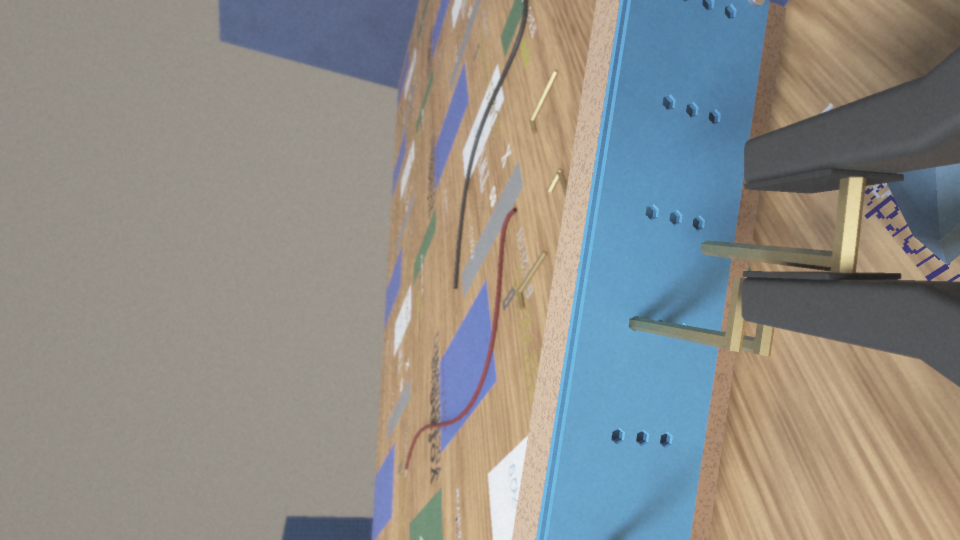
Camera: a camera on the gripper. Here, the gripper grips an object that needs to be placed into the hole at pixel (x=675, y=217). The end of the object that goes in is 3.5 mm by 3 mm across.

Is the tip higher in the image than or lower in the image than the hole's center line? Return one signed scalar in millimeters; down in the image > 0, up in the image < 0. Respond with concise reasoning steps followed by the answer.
Tip at (705, 247), hole at (675, 217)
Gap along the axis ≈ 20.2 mm
Pushed straight in, it lands at (652, 249)
Its miss has a component of 30.0 px down in the image
Scale that way ≈ 3.61 px/mm
Offset = 30.0 / 3.61 = 8.3 mm
Final answer: 8.3
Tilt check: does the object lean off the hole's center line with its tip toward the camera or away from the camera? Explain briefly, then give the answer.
Tip at (705, 247)
30 mm back along its center line: (803, 258)
If it were straight, that would be at (825, 243)
The difference has a component of 20.7 px toward the camera
At about 4.2 px/mm, that's 20.7 / 4.2 = 4.9 mm
Its tail end leans asin(4.9 / 30) = 9° that way, so its tip points away from the camera
Final answer: away
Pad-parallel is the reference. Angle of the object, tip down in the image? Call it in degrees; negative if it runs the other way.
-5
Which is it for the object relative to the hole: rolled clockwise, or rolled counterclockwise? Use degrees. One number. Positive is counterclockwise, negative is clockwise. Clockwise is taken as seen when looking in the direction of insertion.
9
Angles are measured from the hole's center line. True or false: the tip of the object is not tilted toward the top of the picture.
False
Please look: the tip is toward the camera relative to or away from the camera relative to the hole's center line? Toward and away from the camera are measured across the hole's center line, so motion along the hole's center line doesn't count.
toward
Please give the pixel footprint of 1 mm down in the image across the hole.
3.6
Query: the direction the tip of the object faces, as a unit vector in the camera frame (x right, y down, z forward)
[-0.15, -0.11, 0.98]
